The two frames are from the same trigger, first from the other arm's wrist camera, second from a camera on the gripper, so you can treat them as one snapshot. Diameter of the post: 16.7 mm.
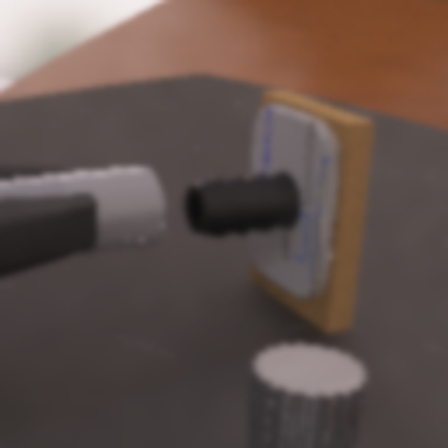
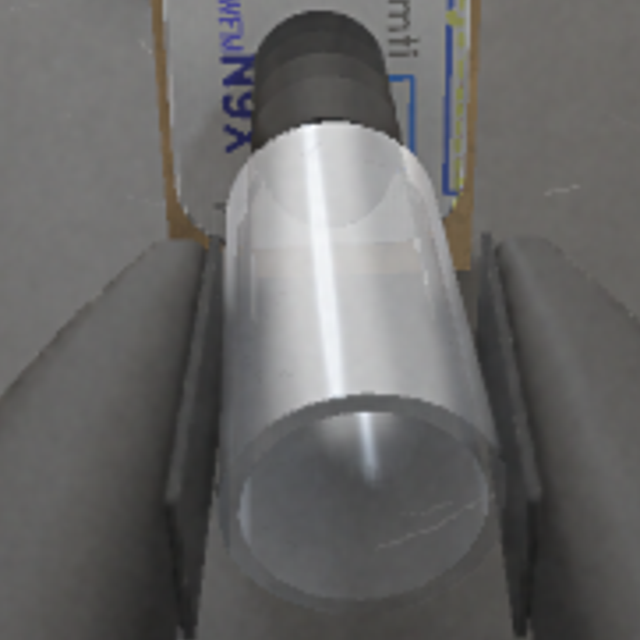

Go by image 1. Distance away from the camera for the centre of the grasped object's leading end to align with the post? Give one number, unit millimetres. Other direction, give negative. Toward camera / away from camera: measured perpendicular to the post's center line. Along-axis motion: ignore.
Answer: 0.4

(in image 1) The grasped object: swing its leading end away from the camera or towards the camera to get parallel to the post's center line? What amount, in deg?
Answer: 0°

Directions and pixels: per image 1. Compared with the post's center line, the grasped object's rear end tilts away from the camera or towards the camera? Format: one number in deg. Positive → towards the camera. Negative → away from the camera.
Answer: 0
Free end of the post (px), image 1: [195, 209]
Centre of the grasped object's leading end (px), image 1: [147, 206]
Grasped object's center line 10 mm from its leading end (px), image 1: [111, 210]
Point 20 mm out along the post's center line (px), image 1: [124, 217]
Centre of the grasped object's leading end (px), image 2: [331, 217]
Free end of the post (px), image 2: [329, 173]
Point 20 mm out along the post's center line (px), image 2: [339, 272]
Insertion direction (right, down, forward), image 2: [-0.07, -0.46, 0.89]
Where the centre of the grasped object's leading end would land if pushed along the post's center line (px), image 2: [325, 155]
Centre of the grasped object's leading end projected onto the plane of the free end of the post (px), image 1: [195, 201]

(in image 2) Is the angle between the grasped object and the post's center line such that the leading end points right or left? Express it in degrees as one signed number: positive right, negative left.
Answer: 0
